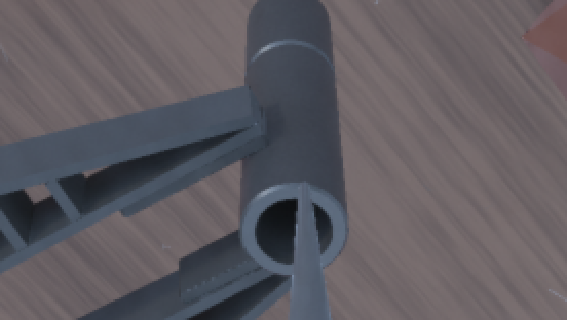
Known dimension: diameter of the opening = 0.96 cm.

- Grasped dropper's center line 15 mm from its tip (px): (307, 257)
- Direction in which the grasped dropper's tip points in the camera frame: [-0.03, -0.49, 0.87]
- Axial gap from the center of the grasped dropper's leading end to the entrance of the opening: 7.4 mm

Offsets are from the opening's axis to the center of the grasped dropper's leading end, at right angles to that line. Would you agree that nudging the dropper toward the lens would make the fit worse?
Yes

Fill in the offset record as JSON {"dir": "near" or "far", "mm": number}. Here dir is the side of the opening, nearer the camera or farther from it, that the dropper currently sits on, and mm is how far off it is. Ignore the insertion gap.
{"dir": "near", "mm": 10.7}
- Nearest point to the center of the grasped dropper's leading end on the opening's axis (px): (294, 265)

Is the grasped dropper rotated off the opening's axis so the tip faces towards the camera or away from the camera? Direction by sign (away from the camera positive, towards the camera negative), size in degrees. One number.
0
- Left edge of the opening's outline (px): (254, 233)
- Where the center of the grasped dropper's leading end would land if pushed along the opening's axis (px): (303, 155)
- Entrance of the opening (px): (294, 232)
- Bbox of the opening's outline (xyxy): [255, 198, 333, 264]
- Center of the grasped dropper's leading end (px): (304, 186)
